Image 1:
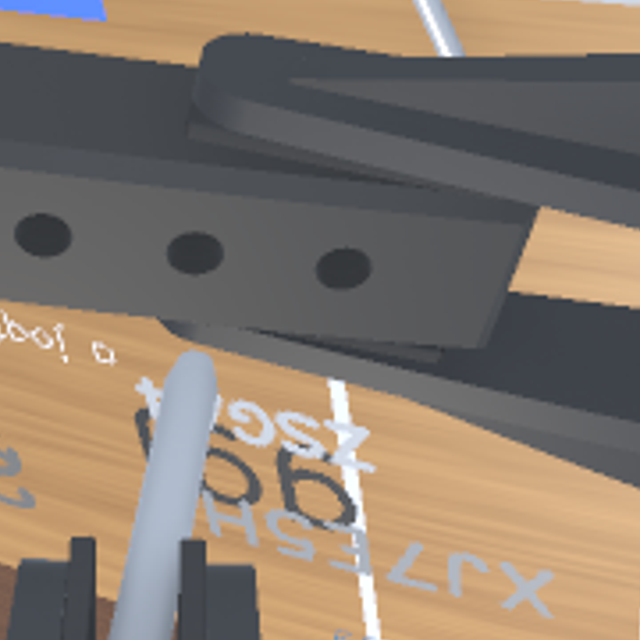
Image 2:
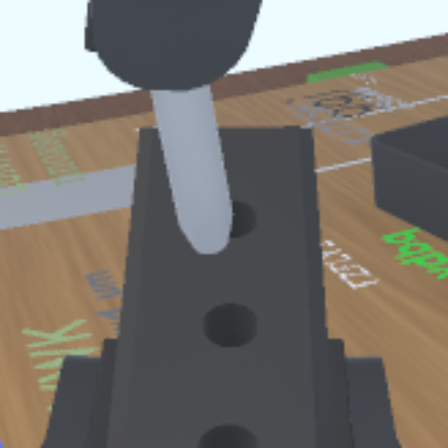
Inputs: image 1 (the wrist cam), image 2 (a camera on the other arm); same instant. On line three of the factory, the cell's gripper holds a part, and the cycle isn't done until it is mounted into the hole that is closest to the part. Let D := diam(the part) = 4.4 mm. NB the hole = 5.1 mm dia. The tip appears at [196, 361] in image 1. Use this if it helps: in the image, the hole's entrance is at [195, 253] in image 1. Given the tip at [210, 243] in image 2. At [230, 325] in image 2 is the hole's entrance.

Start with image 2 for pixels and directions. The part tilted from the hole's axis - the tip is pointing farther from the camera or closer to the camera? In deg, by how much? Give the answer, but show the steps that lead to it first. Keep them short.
If it were straight, the part would be seen about 43° from end-on
It's seen about 51° from end-on
Its rear end leans 51 - 43 = 8° farther from the camera, so its tip points closer to the camera
Final answer: 8° closer
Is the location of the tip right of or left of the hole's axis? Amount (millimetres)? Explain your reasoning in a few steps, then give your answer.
Tip at [210, 243], hole at [230, 325]
Gap along the axis ≈ 11.4 mm
Pushed straight in, it lands at [212, 328]
Its miss has a component of 18.5 px left
Scale that way ≈ 11.27 px/mm
Offset = 18.5 / 11.27 = 1.6 mm
Final answer: 1.6 mm left
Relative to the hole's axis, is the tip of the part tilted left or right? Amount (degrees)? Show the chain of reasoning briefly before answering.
Tip at [210, 243]
10 mm back along its center line: [191, 144]
If it were straight, that would be at [208, 154]
The difference has a component of 17.7 px left
At about 13.07 px/mm, that's 17.7 / 13.07 = 1.4 mm
Its rear end leans asin(1.4 / 10) = 8° that way, so its tip points right
Final answer: 8° right
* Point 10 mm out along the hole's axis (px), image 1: [195, 335]
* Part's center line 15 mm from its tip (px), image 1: [165, 515]
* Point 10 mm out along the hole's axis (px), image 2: [230, 251]
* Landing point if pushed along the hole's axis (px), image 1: [196, 267]
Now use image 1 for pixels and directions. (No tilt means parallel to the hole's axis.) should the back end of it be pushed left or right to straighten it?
right
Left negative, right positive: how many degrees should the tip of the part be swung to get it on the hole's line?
-9°
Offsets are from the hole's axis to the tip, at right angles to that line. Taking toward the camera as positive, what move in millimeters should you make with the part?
1.7 mm
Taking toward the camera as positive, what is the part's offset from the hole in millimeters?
-1.7 mm
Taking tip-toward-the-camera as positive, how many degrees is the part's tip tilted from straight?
7 degrees
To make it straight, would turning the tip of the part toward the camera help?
No
